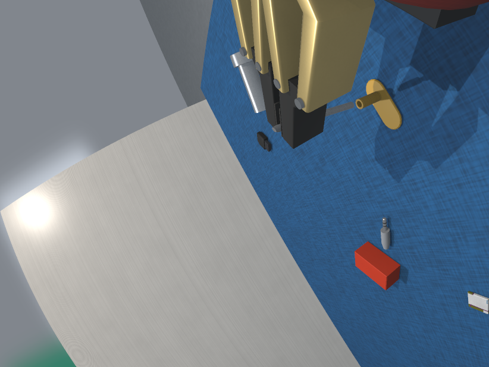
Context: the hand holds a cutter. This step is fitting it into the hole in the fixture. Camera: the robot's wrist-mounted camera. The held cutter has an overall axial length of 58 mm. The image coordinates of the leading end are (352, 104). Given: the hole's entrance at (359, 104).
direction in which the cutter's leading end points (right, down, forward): [0.78, -0.37, 0.51]
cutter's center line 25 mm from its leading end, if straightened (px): (321, 118)
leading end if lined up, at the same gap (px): (350, 108)
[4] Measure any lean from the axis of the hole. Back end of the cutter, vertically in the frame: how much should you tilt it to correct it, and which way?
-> 5°, down
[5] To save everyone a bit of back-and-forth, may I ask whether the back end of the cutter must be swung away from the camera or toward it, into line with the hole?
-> Away
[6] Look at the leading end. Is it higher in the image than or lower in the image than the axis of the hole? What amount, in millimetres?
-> 1.5 mm higher
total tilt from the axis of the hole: 8°
